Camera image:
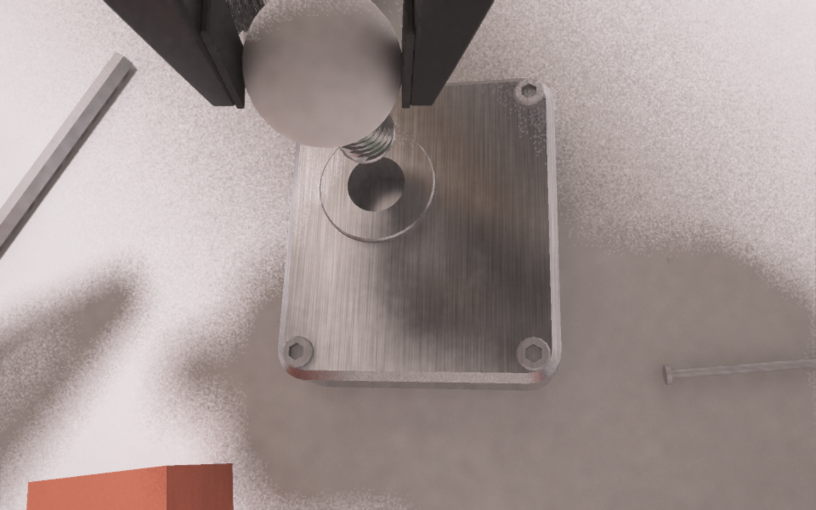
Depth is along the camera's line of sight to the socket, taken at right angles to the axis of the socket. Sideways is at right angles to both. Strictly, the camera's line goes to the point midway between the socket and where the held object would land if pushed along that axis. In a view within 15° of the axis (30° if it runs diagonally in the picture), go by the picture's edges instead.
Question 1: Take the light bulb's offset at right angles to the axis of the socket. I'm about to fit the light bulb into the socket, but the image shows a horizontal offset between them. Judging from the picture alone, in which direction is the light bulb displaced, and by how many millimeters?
Right, 3 mm.
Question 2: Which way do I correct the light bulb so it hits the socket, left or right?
left
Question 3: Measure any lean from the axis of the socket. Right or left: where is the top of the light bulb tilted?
left
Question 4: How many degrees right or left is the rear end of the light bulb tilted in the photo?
2.3° left.
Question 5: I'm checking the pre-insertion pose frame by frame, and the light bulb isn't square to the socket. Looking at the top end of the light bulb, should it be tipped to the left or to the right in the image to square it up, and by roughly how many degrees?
To the right, about 2.3°
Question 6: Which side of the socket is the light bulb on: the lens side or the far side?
the far side
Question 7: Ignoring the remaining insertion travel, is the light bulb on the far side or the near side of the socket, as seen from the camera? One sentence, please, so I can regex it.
It is on the far side.
